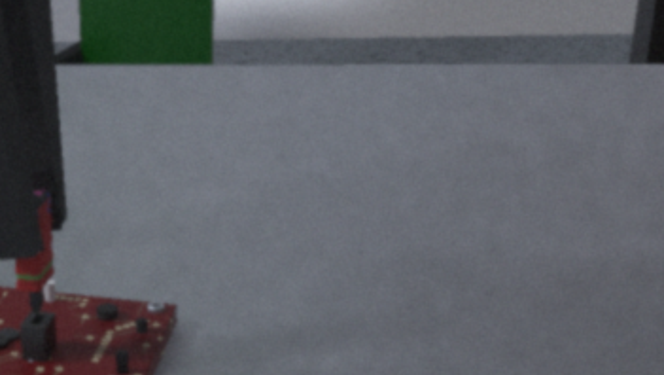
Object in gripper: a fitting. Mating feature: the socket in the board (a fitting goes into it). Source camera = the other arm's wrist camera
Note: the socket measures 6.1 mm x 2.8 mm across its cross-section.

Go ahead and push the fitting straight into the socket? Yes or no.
Yes. It's lined up and straight, so guide it straight in.

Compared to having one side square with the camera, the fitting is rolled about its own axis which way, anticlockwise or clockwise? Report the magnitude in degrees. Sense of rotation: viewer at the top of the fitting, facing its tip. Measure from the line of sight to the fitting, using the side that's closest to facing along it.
Can't tell exactly from this view: somewhere between 51 deg clockwise and 6 deg clockwise. I'd look again from closer, or from another side.

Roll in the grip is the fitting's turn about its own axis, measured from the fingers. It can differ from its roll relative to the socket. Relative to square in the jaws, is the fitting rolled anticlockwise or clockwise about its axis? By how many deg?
Can't tell exactly from this view: somewhere between 39 deg clockwise and 5 deg anticlockwise. A closer look or another angle would help.

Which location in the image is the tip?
[37, 310]

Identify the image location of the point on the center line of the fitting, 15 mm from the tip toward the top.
[34, 263]

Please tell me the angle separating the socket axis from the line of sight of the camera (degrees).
64 deg

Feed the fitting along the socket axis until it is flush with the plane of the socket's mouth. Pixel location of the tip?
[38, 319]

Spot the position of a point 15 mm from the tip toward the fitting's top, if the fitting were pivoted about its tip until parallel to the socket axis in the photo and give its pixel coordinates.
[34, 262]

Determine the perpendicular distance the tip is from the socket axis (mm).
0 mm
